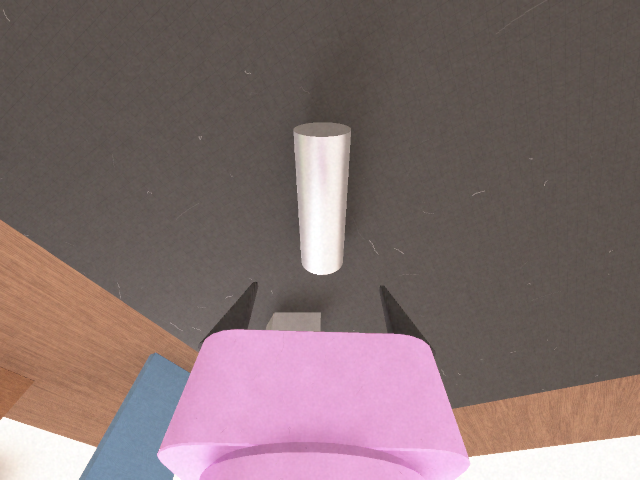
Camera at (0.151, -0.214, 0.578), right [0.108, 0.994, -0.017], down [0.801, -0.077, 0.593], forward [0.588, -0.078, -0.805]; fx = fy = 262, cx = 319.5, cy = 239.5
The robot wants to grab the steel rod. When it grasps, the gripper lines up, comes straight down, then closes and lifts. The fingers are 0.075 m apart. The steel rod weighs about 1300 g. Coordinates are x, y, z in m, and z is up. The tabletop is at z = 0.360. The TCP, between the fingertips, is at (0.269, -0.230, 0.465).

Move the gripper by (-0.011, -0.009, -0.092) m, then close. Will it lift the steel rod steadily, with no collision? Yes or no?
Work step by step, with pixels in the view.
Open fingertips: (267, 199) and (352, 201)
Their height above the table: 0.013 m
Way in: clear.
The fingers overlap it by 0.028 m from their tips.
Width at the pads: 0.040 m
Once gripped, the pads press on it head-on.
Weight: about 1300 g
Center of mass: (322, 205), 0.000 m horizontally from the middle of where it's gripped
The pads can hold that.
Answer: Yes
